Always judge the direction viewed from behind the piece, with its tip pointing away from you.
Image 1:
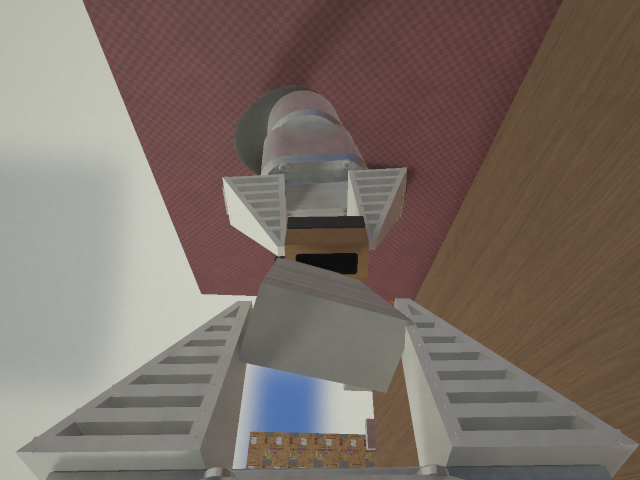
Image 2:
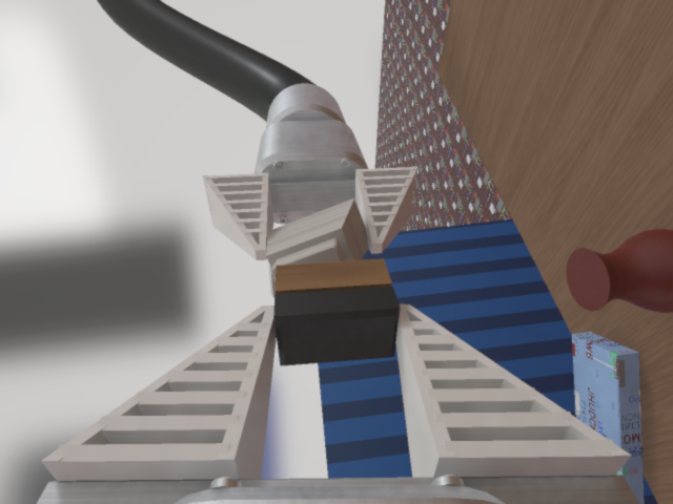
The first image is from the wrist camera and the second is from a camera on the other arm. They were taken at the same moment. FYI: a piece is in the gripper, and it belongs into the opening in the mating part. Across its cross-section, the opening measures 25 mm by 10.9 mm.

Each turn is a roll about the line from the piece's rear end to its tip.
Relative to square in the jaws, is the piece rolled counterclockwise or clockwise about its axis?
Clockwise
